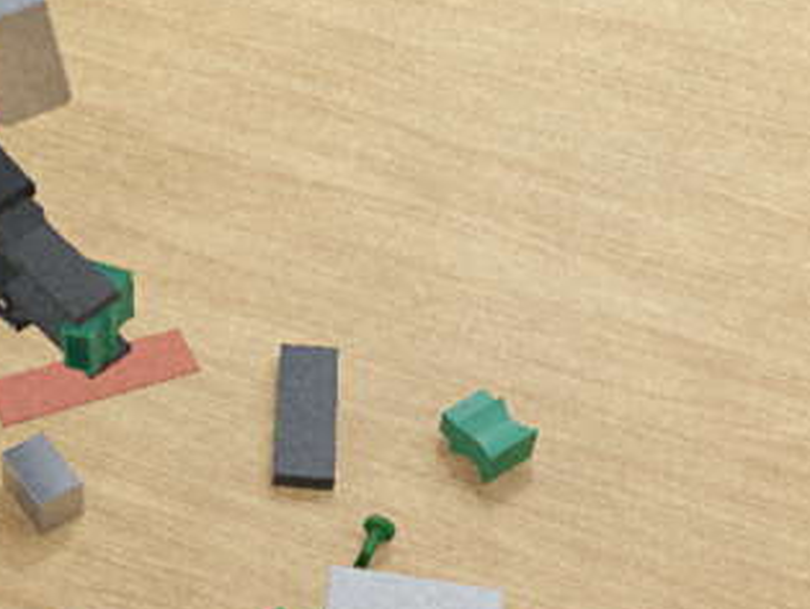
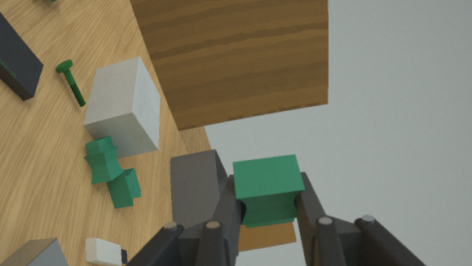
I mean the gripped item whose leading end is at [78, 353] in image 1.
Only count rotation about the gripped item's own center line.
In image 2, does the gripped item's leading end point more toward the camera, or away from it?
Away
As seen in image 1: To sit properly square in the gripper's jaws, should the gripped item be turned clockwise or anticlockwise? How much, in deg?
Anticlockwise, 7°
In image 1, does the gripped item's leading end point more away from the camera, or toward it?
Toward
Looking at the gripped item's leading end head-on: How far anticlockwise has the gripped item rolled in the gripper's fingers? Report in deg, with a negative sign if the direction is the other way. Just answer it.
-7
